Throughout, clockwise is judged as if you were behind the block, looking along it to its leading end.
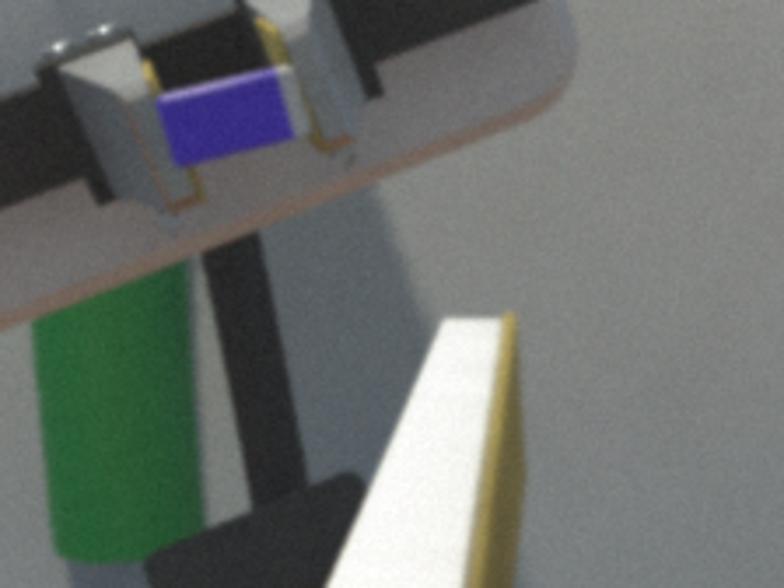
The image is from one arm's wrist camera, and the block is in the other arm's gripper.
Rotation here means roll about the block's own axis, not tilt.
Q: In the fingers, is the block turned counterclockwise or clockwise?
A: Counterclockwise
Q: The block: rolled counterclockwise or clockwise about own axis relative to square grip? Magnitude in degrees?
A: Counterclockwise, 7°
